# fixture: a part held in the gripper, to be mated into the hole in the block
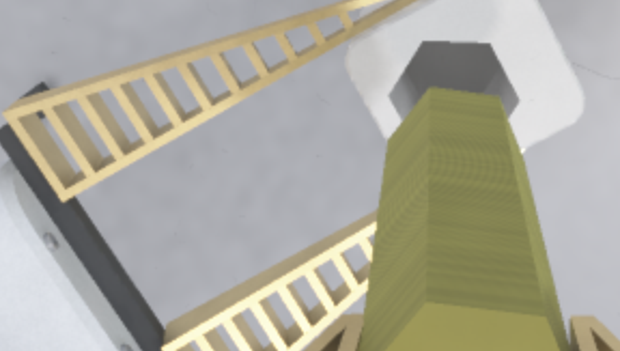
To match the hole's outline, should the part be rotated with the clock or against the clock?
against

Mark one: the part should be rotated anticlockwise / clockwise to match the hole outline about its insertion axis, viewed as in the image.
anticlockwise
